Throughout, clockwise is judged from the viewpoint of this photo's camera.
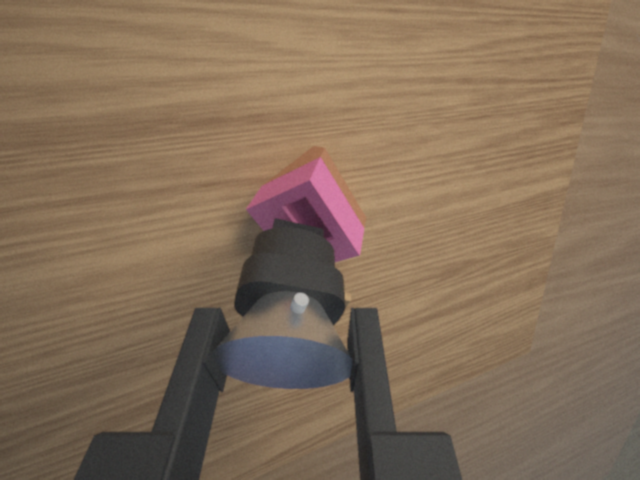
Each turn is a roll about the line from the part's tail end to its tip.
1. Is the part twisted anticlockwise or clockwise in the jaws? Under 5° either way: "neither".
clockwise
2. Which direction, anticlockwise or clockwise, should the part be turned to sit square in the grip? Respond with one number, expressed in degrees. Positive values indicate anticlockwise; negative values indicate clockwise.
17
